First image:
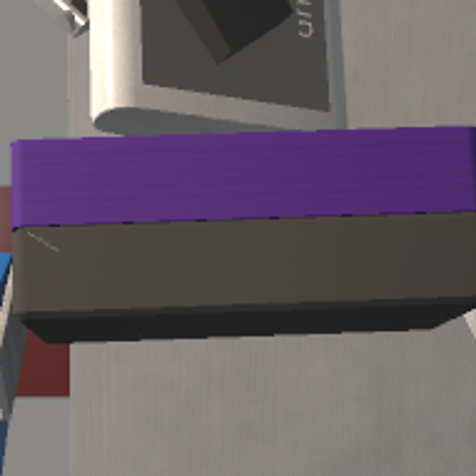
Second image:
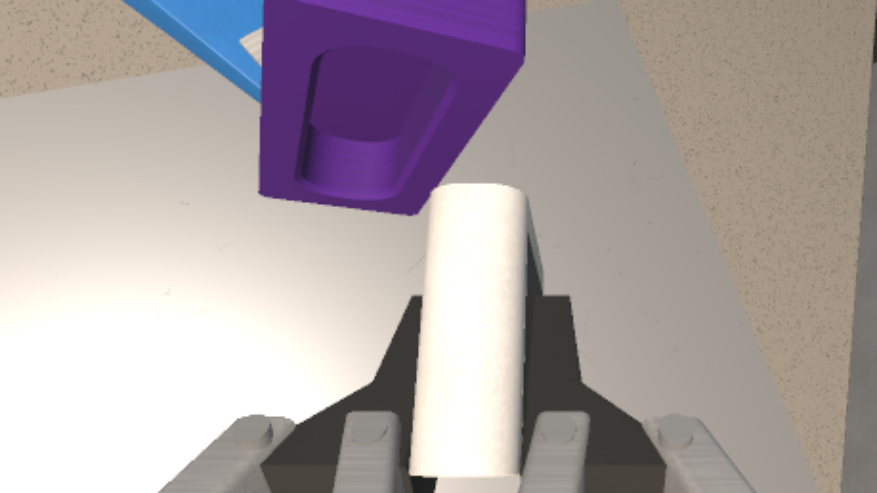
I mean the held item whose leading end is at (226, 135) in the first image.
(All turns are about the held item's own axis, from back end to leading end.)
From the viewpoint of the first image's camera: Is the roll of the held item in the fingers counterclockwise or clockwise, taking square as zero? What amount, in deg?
0 deg
